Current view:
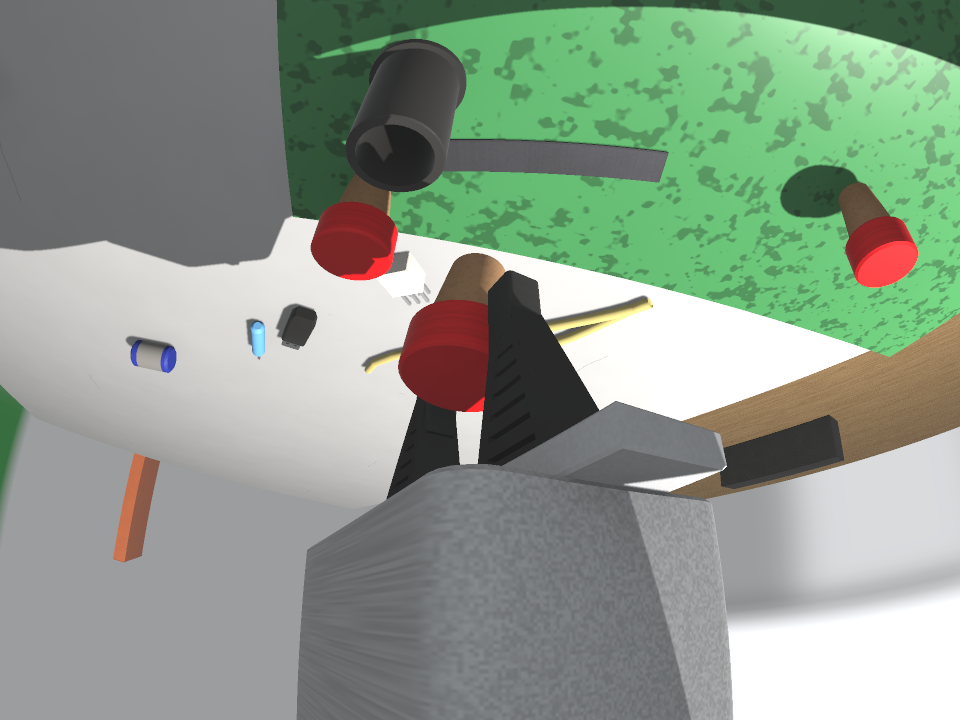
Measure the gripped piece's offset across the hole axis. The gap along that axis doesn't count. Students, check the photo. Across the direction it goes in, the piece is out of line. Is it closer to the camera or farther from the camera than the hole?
Farther
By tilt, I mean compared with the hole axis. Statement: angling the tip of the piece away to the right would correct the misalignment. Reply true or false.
false
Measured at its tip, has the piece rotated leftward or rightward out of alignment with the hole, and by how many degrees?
Rightward, 6°
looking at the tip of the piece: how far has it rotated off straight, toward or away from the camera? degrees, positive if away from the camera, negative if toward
+9°
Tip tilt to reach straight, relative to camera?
9° toward the camera.
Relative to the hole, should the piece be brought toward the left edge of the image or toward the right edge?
It should be brought toward the left edge.
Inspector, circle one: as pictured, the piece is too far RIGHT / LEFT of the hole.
Right
